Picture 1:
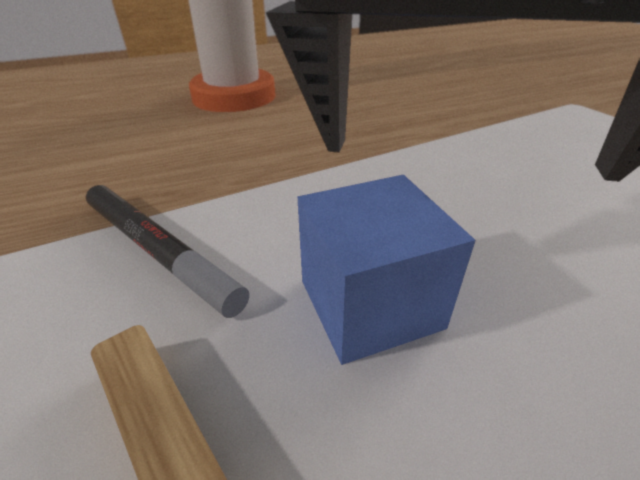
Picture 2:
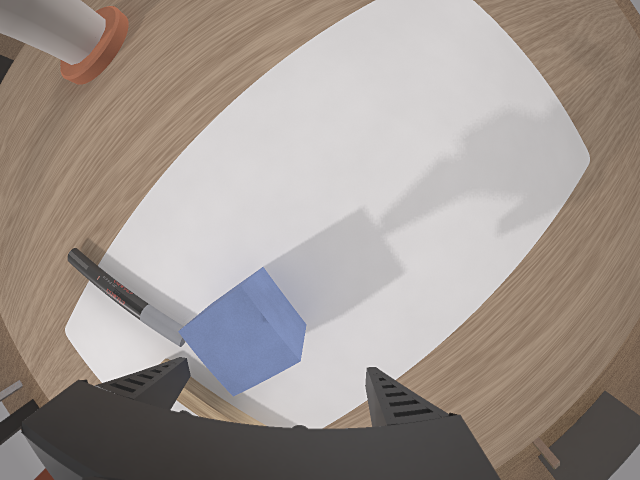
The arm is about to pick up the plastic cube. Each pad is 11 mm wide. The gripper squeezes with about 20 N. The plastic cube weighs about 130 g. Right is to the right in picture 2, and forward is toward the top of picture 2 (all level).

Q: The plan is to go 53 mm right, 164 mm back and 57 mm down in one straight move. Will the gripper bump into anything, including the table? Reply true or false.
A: false
